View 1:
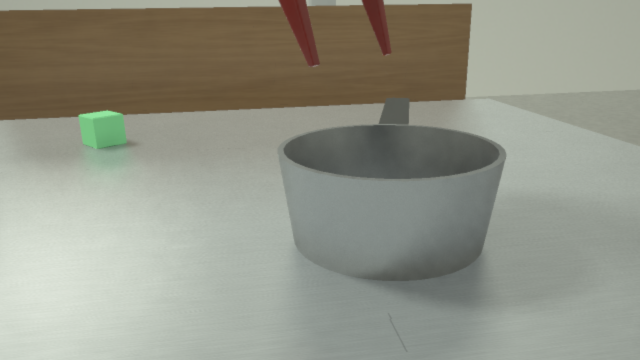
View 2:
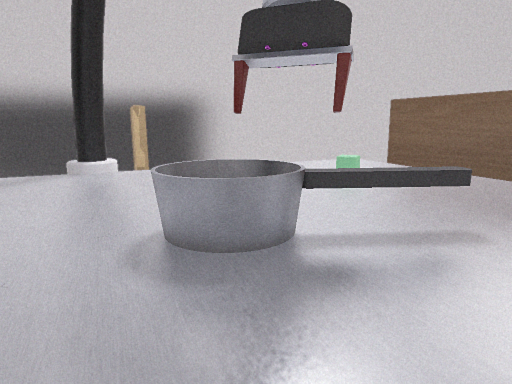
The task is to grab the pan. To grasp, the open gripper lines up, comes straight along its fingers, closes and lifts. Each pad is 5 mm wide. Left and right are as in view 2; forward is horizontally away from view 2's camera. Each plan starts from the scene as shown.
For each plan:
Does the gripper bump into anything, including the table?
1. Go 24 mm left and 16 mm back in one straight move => No
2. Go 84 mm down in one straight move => Yes
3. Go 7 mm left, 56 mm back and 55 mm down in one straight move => No
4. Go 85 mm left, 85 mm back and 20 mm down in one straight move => No
